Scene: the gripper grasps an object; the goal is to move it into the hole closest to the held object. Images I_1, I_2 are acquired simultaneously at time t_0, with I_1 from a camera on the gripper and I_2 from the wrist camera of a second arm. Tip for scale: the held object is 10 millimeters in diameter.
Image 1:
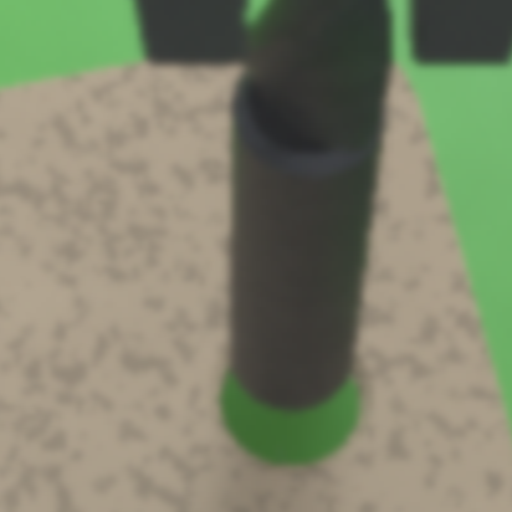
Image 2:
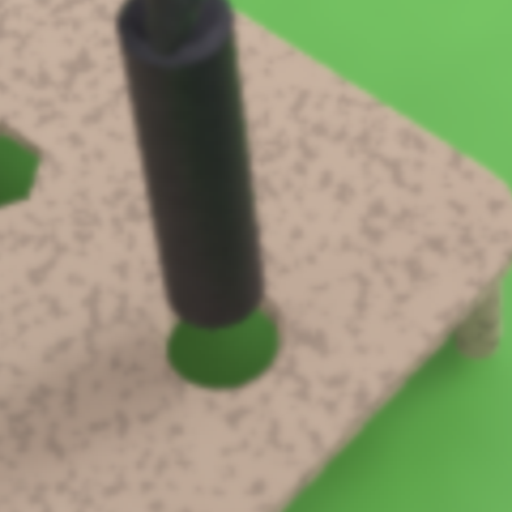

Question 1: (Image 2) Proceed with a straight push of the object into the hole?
Yes. It's lined up and straight, so push it straight in.
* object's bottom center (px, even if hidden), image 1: (291, 357)
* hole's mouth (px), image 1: (290, 395)
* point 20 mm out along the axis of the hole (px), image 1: (299, 293)
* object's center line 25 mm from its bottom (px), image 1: (301, 217)
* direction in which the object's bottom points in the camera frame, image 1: [0.00, 0.35, 0.94]
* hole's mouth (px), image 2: (221, 335)
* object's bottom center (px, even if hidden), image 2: (216, 292)
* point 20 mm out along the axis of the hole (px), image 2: (203, 220)
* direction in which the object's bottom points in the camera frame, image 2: [0.05, 0.59, 0.81]
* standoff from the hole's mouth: 7.4 mm
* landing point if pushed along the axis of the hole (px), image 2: (222, 333)
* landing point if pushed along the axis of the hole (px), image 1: (288, 392)
